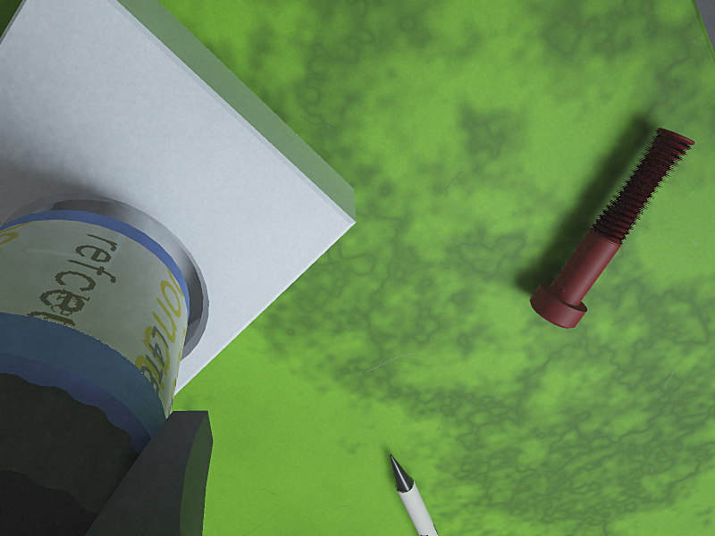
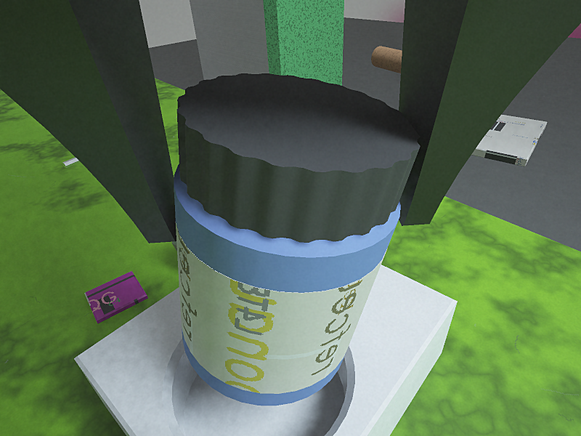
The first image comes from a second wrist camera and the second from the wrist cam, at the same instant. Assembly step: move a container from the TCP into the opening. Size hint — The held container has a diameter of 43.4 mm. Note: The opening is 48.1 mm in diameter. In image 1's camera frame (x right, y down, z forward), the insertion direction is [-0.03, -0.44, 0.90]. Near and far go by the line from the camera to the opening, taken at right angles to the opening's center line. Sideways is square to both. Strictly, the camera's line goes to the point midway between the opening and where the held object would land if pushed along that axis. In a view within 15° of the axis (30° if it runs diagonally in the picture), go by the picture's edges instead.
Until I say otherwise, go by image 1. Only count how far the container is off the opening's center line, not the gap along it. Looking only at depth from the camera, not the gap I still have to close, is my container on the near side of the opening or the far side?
It's on the near side.
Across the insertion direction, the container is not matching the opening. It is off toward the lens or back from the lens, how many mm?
Toward the lens, 5.3 mm.
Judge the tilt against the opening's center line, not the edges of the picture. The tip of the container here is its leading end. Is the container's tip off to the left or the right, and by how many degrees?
The left, 9°
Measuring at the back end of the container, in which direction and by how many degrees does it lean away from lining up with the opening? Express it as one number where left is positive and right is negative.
-9°
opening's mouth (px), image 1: (102, 294)
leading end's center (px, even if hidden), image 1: (88, 298)
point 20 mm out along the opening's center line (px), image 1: (56, 342)
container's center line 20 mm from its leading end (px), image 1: (56, 353)
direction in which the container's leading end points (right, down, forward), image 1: [-0.21, -0.46, 0.86]
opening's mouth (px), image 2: (259, 367)
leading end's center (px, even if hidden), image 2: (265, 328)
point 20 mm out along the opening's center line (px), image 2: (251, 319)
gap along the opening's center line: 10.0 mm
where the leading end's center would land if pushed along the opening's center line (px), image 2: (269, 350)
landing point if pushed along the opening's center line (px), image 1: (108, 277)
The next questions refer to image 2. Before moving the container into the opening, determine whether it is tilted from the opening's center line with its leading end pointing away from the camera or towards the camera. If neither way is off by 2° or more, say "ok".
away
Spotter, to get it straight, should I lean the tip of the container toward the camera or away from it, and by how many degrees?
Toward the camera, 3°
